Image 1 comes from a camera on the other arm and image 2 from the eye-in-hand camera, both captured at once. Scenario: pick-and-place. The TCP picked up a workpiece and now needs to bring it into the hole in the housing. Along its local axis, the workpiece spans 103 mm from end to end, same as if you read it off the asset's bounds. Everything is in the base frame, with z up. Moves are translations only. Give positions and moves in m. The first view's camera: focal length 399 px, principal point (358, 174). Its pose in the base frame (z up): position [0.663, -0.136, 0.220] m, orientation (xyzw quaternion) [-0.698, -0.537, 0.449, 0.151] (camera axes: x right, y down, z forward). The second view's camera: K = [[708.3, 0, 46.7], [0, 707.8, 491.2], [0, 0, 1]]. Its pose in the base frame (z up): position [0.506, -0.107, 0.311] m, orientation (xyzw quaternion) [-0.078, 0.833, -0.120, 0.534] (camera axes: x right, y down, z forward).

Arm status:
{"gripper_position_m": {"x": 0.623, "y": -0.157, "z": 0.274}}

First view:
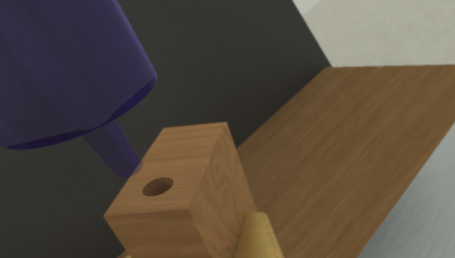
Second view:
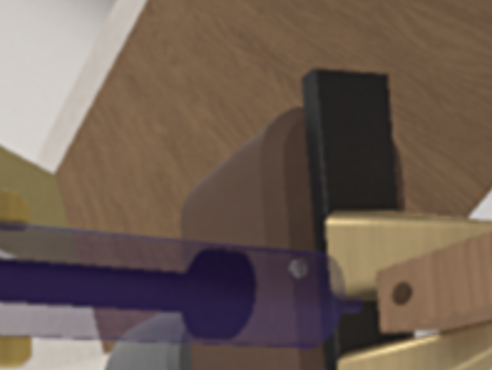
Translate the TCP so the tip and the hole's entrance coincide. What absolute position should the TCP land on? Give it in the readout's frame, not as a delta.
{"x": 0.618, "y": -0.161, "z": 0.267}
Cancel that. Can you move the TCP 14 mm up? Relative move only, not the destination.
{"x": 0.000, "y": 0.000, "z": 0.014}
